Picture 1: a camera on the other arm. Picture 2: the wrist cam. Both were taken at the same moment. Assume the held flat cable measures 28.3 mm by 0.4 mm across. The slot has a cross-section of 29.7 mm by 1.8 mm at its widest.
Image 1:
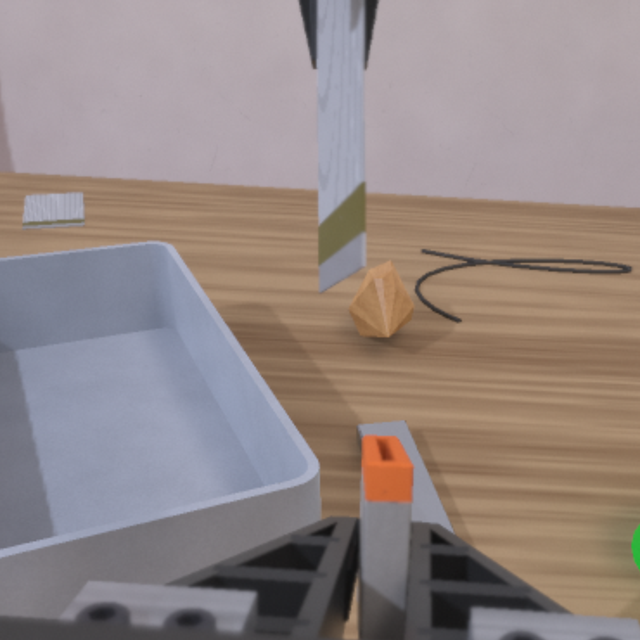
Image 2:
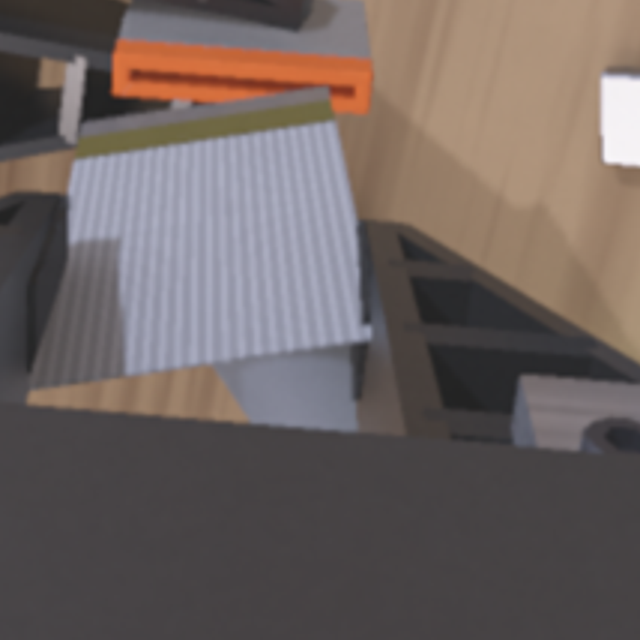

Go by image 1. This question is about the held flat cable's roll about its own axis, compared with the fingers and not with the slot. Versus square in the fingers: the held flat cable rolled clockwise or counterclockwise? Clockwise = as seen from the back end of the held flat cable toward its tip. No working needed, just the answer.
Counterclockwise

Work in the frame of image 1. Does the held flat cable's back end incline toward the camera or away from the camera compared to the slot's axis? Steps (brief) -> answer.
Tip at (339, 281)
30 mm back along its center line: (337, 55)
If it were straight, that would be at (348, 51)
The difference has a component of 4.2 px away from the camera
At about 2.64 px/mm, that's 4.2 / 2.64 = 1.6 mm
Its back end leans asin(1.6 / 30) = 3° that way, so its tip points toward the camera
Answer: Away

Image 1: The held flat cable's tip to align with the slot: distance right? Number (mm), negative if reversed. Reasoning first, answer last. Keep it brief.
Tip at (339, 281), slot at (385, 447)
Gap along the axis ≈ 23.3 mm
Pushed straight in, it lands at (333, 448)
Its miss has a component of 51.2 px left
Scale that way ≈ 6.94 px/mm
Offset = 51.2 / 6.94 = 7.4 mm
Answer: 7.4

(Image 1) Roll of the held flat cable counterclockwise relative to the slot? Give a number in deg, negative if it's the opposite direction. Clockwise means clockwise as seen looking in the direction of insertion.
13

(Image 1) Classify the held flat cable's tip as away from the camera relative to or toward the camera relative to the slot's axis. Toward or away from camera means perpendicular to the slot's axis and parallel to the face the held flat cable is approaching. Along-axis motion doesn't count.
Toward

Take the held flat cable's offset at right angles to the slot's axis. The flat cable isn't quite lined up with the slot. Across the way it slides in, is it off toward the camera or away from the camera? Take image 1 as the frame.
toward

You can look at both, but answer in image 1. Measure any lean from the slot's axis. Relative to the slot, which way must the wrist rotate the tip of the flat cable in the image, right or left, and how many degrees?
Left, 3 degrees

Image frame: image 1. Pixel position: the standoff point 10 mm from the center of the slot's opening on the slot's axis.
(388, 379)

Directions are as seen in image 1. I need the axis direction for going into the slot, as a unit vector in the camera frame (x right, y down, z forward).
[-0.05, 0.99, 0.14]

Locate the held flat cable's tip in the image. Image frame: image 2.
(204, 106)

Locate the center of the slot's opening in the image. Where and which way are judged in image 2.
(242, 85)

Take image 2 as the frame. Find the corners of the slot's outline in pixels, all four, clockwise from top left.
(129, 69), (356, 87), (355, 100), (128, 82)

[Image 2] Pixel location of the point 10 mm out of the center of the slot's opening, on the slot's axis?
(239, 118)

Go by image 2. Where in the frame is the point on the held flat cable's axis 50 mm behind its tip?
(205, 341)

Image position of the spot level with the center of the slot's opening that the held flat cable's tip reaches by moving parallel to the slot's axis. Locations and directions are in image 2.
(215, 29)

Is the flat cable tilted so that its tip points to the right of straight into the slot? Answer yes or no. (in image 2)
no

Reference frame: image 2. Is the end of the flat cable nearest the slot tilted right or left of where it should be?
left
